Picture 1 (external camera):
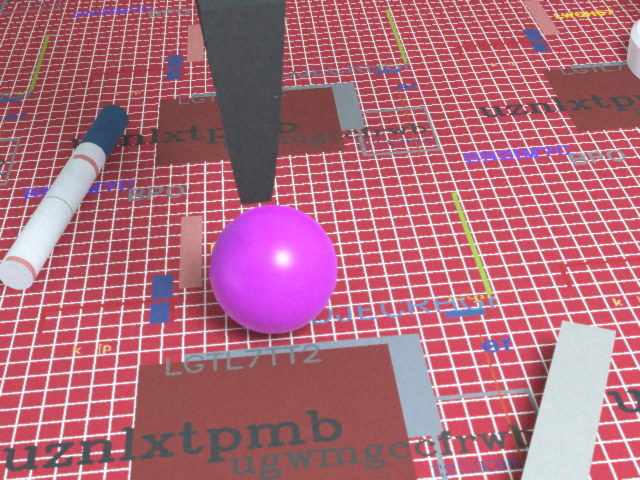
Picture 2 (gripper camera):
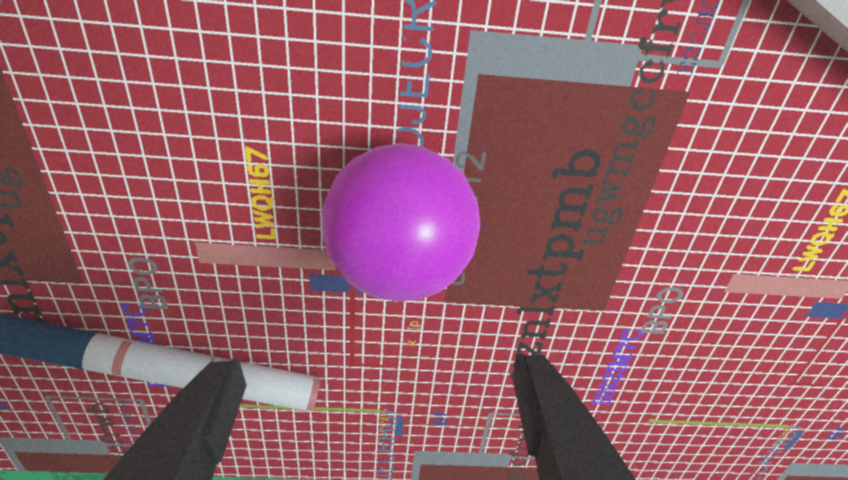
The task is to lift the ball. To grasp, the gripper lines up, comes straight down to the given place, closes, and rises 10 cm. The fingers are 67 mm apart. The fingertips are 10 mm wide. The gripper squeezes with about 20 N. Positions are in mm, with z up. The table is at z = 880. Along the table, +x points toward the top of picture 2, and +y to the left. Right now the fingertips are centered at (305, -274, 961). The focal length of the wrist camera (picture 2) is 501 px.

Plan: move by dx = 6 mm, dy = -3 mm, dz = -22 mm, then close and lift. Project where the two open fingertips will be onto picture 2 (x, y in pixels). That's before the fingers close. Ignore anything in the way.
(271, 295) and (513, 290)

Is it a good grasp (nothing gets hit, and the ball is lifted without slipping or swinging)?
No

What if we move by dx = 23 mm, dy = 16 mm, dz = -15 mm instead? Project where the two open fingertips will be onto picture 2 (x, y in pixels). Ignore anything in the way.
(173, 263) and (446, 258)

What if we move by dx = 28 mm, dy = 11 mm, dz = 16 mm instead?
(129, 340) and (482, 333)
